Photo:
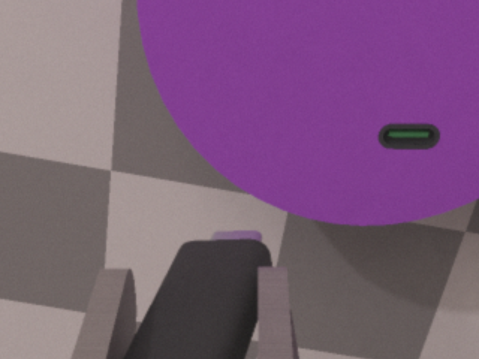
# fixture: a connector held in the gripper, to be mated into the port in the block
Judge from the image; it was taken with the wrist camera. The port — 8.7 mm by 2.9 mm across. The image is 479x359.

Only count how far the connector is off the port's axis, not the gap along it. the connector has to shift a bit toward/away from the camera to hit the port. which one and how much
toward, 6.8 mm
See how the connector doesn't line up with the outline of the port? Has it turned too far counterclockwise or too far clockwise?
counterclockwise
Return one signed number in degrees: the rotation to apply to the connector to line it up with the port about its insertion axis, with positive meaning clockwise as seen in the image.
8
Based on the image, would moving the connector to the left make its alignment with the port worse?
Yes
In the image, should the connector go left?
No
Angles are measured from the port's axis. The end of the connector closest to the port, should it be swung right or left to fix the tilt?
It should be swung left.
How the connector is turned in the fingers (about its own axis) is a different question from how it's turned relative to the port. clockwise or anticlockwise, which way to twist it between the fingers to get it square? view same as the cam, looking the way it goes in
clockwise
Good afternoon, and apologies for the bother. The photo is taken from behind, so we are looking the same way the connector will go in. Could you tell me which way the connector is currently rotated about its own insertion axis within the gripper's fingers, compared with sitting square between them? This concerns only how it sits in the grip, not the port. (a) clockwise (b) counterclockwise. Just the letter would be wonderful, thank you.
b
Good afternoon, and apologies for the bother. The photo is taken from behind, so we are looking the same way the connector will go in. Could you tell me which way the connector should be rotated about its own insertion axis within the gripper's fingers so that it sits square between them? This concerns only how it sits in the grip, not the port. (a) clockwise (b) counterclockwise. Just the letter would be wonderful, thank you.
a
